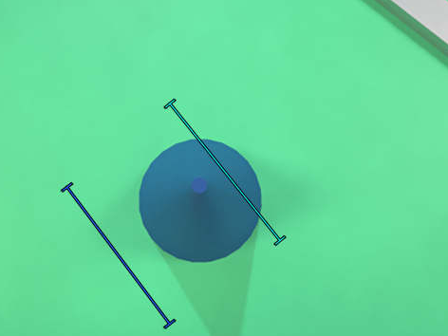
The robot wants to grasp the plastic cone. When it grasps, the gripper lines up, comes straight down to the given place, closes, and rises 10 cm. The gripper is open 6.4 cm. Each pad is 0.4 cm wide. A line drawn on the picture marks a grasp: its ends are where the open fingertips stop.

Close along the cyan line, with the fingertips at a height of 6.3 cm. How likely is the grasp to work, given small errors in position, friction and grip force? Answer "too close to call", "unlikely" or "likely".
unlikely
